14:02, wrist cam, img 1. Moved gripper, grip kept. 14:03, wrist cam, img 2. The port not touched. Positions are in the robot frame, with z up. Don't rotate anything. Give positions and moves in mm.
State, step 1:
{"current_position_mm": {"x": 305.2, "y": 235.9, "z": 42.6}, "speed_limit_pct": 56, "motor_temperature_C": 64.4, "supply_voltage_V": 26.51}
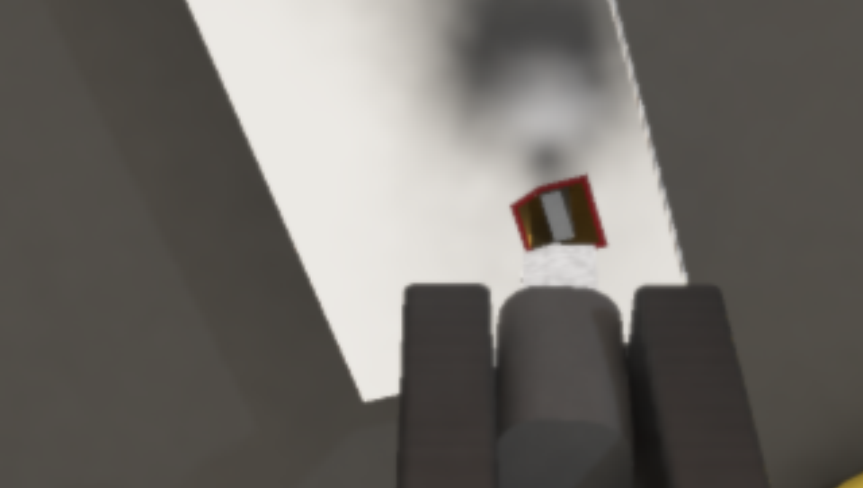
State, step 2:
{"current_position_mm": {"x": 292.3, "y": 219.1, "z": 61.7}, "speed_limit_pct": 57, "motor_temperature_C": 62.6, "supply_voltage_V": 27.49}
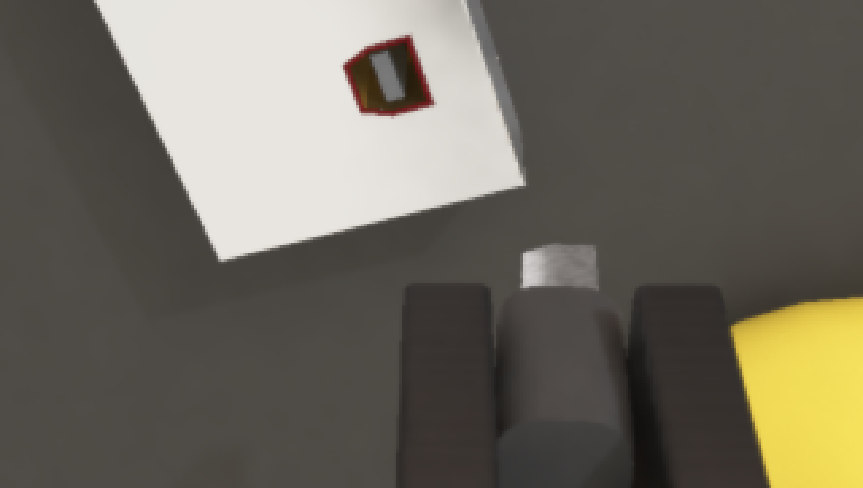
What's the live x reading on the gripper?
292.3

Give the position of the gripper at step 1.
{"x": 305.2, "y": 235.9, "z": 42.6}

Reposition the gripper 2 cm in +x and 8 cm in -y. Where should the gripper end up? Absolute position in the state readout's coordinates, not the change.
{"x": 312.3, "y": 139.1, "z": 61.7}
